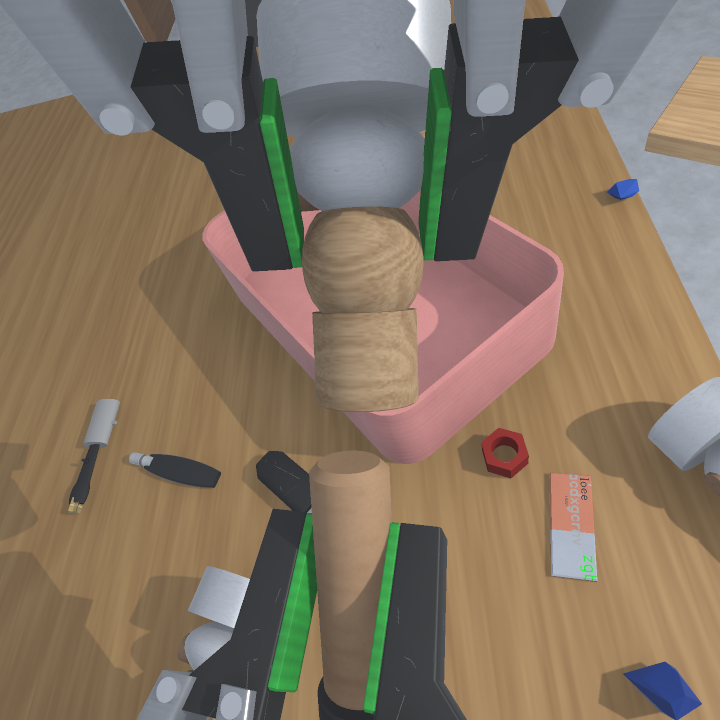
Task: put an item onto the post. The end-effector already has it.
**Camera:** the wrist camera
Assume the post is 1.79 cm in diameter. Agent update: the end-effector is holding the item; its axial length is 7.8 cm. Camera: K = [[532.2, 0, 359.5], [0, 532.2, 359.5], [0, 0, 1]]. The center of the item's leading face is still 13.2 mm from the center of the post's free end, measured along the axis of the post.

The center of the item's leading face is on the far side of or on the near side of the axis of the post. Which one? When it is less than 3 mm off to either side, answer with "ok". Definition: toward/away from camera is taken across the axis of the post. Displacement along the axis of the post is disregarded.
ok
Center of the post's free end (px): [348, 461]
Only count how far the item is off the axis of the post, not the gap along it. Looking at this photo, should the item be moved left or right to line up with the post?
It should be moved left.
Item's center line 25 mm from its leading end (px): [363, 286]
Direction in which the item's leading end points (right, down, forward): [0.04, 0.99, 0.13]
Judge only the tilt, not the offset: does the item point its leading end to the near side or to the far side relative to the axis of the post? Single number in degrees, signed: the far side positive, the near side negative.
-3
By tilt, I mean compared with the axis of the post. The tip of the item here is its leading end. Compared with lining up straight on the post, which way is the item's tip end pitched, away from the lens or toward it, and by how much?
Toward the lens, 3°
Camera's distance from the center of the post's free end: 12.0 cm
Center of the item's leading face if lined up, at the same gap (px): [345, 404]
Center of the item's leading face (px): [367, 400]
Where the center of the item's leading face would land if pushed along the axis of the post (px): [370, 457]
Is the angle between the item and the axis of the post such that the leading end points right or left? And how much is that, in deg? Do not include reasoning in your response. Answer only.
1° left
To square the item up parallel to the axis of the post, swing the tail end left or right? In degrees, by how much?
1° left
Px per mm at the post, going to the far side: 1.7
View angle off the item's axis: 78°
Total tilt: 3°
